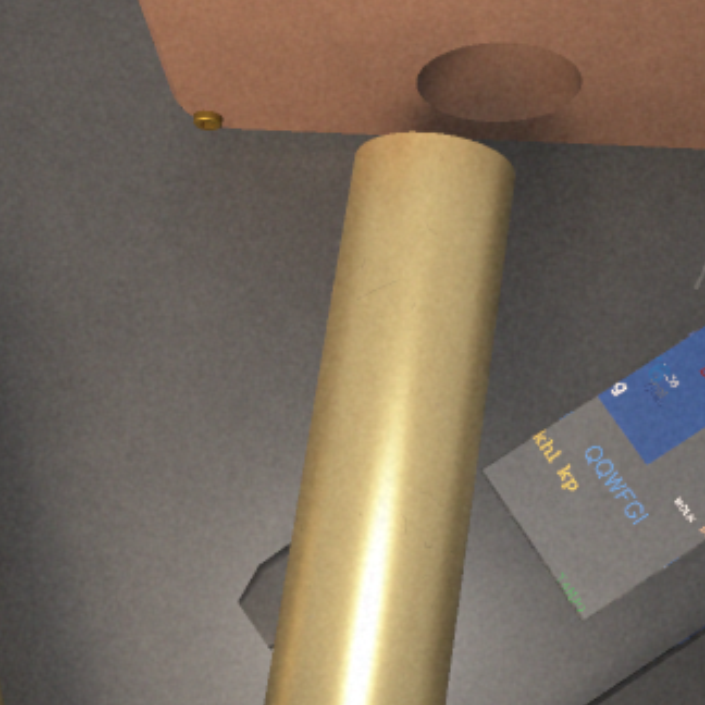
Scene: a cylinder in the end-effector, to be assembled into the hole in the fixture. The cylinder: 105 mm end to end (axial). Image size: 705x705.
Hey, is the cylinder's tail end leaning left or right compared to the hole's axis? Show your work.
Tip at (434, 169)
50 mm back along its center line: (386, 487)
If it were straight, that would be at (417, 491)
The difference has a component of 30.9 px left
At about 6.93 px/mm, that's 30.9 / 6.93 = 4.5 mm
Its tail end leans asin(4.5 / 50) = 5° that way, so its tip points right
=> Left

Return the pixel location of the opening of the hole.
(498, 84)

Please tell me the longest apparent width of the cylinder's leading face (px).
162 px

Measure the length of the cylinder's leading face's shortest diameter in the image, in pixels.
66 px

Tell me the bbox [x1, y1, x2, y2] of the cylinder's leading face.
[355, 132, 515, 201]

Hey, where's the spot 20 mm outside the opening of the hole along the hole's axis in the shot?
(493, 205)

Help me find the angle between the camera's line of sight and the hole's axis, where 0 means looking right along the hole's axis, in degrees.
62°

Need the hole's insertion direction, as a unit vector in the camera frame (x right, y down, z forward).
[0.07, -0.97, 0.22]

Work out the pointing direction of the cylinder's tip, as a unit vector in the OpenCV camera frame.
[0.16, -0.96, 0.21]

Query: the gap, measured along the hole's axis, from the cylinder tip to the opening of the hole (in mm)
14.4 mm

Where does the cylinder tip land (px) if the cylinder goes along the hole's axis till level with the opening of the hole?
(438, 83)
